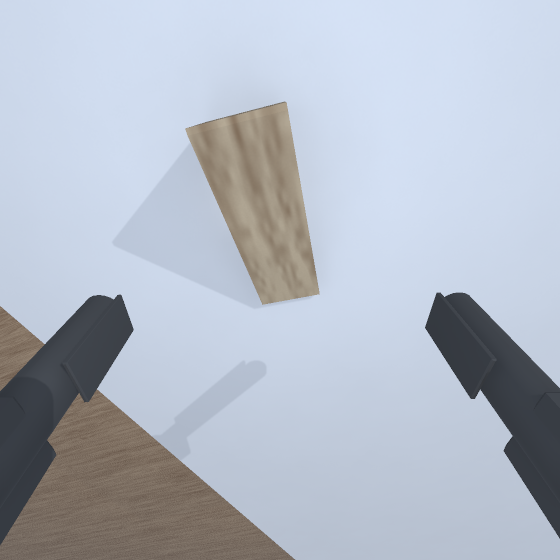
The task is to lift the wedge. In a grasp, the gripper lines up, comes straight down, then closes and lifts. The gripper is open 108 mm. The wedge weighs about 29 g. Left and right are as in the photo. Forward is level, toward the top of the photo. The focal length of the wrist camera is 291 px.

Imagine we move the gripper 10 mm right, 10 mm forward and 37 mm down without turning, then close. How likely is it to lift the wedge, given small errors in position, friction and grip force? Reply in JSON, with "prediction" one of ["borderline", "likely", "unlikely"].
{"prediction": "borderline"}
